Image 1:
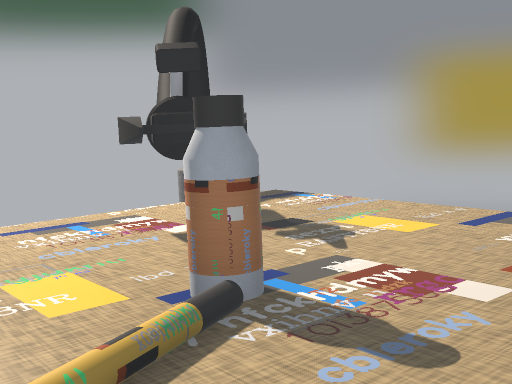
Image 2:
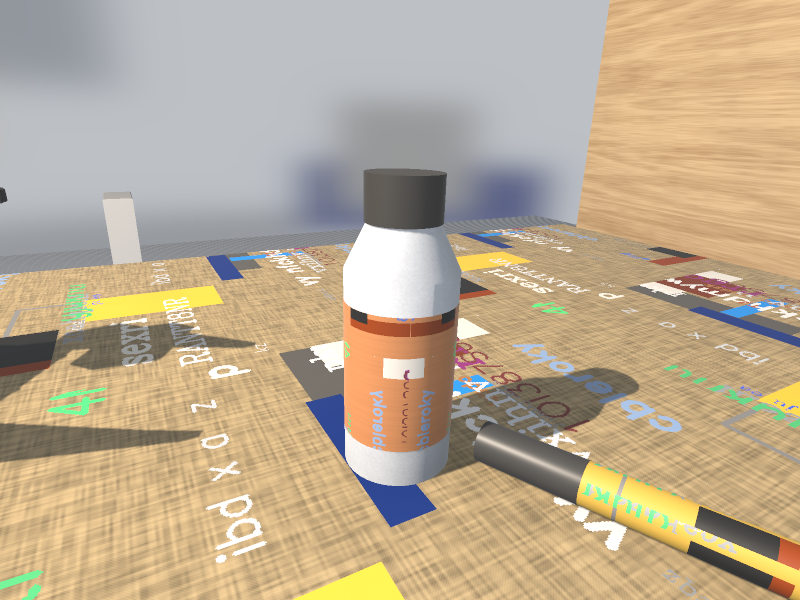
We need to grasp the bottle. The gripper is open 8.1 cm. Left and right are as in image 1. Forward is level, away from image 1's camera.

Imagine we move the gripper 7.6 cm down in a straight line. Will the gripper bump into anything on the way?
Yes.
